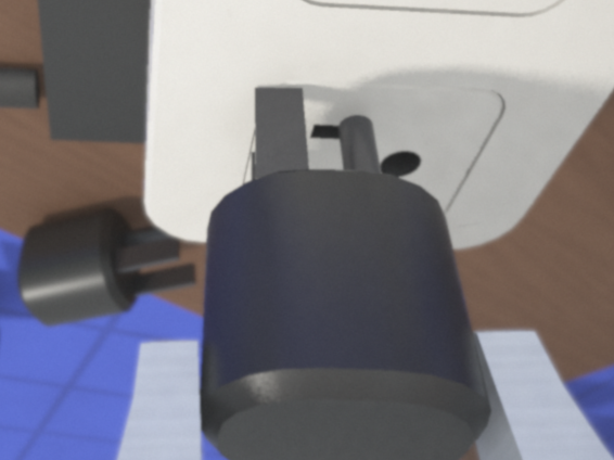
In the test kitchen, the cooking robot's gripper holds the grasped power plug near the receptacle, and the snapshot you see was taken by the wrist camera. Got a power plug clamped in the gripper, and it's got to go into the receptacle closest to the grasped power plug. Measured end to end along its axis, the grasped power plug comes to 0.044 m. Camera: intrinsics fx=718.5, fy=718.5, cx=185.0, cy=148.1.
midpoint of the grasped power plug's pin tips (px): (312, 123)
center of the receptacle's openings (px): (362, 162)

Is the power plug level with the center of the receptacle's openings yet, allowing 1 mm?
yes
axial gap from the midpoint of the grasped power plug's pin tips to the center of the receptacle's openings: 0.8 mm
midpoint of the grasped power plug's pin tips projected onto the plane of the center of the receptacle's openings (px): (311, 119)

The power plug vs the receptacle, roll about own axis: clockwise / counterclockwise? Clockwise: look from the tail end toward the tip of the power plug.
counterclockwise

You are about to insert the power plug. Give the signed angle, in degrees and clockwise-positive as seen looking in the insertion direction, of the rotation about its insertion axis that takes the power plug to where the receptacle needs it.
+6°

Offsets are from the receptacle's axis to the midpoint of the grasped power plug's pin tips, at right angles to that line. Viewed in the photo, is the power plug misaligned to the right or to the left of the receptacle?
Left

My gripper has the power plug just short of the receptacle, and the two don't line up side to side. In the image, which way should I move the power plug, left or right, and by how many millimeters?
Right, 5.7 mm

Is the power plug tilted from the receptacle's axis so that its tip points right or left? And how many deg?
right, 4°

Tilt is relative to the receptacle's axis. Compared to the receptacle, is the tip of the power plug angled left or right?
Right.

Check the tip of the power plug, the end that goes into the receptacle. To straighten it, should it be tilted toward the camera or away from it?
Toward the camera

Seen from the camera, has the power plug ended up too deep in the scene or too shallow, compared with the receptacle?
Too shallow

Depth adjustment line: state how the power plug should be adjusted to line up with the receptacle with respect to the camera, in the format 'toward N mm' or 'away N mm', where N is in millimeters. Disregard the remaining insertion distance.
away 11.5 mm
